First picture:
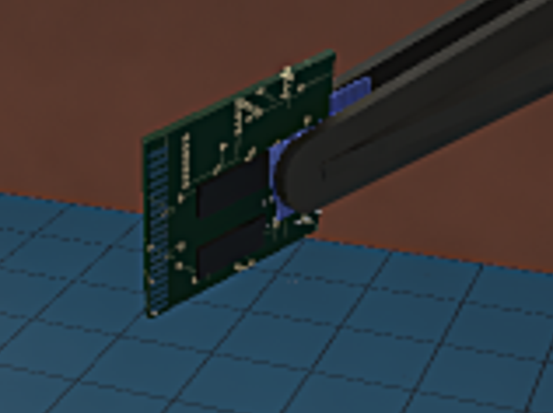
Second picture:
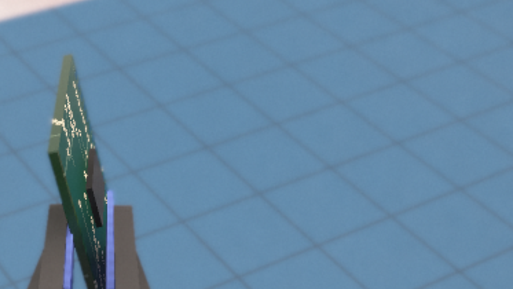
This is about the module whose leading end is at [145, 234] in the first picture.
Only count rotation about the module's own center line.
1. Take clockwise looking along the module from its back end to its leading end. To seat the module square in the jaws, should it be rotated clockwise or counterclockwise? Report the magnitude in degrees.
Clockwise, 15°
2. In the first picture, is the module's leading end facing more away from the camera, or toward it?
Toward
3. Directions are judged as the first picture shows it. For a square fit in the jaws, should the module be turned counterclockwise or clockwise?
Counterclockwise
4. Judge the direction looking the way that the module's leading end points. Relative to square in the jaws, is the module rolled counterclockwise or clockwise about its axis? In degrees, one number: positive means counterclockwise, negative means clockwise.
15
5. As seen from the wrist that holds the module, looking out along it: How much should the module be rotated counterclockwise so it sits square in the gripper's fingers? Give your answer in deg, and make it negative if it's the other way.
-15
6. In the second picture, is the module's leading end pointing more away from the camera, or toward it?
Away
